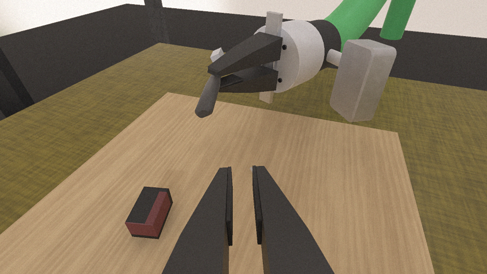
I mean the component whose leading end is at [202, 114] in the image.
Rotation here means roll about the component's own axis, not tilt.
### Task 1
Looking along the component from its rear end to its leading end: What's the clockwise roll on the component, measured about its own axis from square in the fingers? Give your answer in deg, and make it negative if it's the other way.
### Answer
25.8

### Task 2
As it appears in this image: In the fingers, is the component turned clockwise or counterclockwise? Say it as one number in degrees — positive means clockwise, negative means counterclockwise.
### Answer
-25.8

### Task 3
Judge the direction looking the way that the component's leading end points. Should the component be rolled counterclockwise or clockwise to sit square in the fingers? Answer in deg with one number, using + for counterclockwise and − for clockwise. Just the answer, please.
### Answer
25.8

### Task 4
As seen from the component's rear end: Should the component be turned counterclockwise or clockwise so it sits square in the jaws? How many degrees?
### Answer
25.8° counterclockwise
